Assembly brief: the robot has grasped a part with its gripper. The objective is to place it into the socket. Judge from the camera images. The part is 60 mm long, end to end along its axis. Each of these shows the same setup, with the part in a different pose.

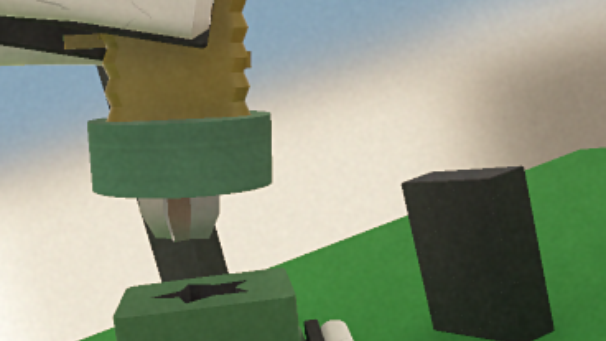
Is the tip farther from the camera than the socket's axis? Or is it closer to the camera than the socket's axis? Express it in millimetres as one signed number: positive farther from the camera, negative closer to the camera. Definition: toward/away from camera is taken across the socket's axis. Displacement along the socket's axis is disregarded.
3

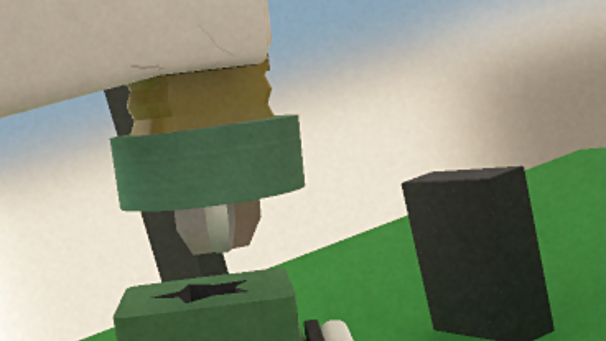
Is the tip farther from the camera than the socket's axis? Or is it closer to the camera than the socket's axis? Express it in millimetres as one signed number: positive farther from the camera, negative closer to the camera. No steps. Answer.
-3

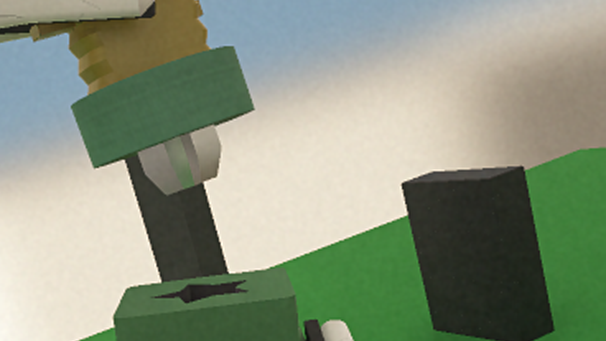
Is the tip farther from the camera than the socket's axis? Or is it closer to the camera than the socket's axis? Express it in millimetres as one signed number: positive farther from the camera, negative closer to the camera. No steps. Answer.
12

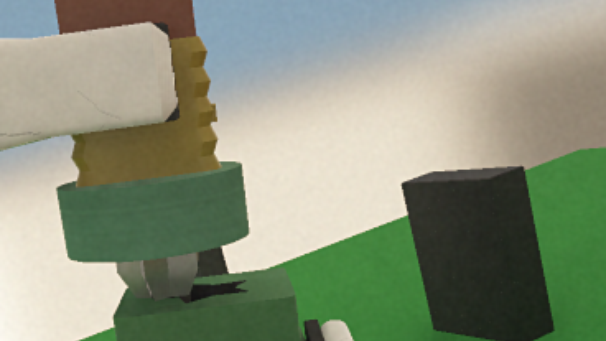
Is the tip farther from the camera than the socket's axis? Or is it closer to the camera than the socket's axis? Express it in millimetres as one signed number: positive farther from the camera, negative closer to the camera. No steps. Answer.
-2
